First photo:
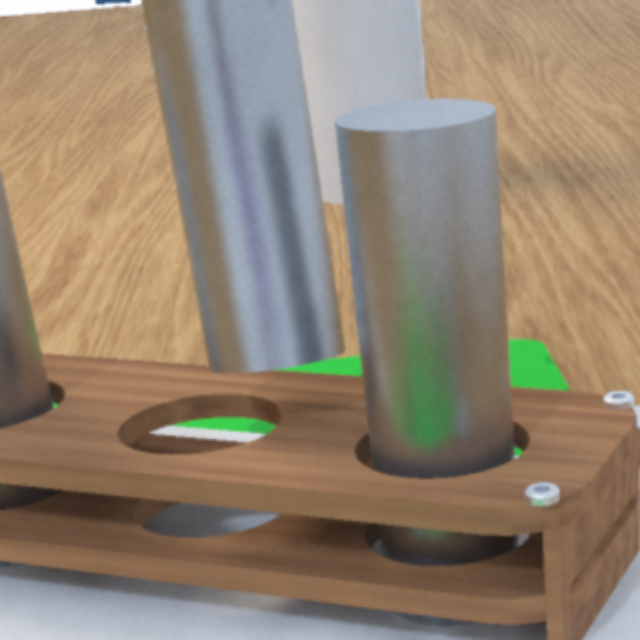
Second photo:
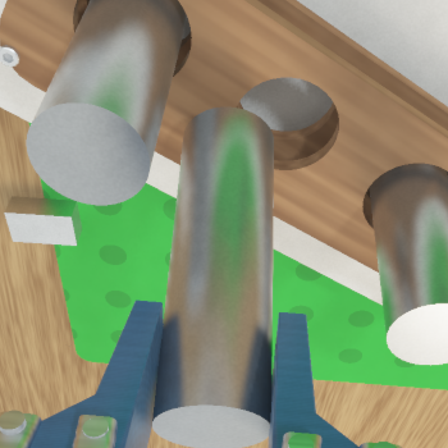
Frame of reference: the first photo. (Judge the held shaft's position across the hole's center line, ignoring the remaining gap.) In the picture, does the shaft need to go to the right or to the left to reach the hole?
It needs to go to the left.
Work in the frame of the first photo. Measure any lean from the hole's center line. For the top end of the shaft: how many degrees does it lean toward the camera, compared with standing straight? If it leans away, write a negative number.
-10.2°
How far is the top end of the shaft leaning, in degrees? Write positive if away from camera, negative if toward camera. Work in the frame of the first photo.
+10.2°
